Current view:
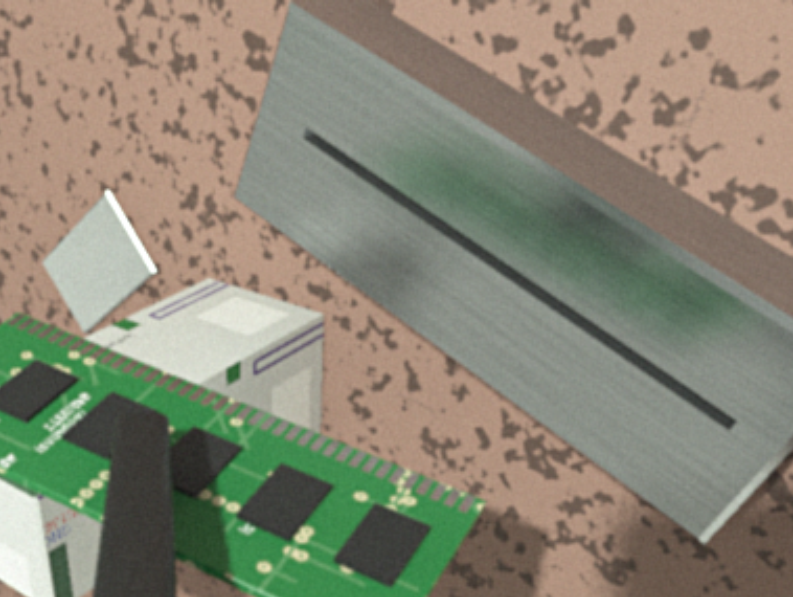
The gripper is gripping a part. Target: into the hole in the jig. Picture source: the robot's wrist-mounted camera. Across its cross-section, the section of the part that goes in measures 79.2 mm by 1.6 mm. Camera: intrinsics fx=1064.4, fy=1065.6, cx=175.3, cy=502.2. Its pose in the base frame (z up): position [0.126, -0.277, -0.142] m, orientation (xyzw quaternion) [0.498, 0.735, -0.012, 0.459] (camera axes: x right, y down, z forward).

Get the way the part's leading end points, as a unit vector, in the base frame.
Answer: [-0.04, -0.19, -0.98]
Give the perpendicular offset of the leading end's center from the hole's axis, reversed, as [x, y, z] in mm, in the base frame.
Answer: [-17.0, 17.9, 0.0]
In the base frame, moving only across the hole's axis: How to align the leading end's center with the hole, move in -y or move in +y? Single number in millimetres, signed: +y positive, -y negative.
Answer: 17.9
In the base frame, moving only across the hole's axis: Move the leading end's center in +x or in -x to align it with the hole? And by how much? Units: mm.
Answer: -x, 17.0 mm
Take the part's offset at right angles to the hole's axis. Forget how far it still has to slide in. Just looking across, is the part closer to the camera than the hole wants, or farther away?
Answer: farther away
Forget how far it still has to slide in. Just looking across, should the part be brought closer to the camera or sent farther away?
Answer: closer
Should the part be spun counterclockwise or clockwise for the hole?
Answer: Clockwise
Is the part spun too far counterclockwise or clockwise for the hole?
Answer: Counterclockwise
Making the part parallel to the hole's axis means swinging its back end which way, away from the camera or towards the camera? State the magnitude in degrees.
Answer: Away, 5°
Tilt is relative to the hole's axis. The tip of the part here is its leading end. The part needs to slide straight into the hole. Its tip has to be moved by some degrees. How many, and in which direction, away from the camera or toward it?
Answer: 5 degrees, toward the camera.
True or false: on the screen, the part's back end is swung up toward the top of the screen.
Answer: False
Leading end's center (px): (230,401)
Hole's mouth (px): (500,266)
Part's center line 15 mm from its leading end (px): (176,454)
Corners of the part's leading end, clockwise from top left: (27,314), (474,495), (471,503), (28,323)
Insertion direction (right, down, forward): [0.69, -0.44, 0.58]
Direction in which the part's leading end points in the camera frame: [0.54, -0.56, 0.63]
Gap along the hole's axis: 38.2 mm
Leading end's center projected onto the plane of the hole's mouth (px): (379,313)
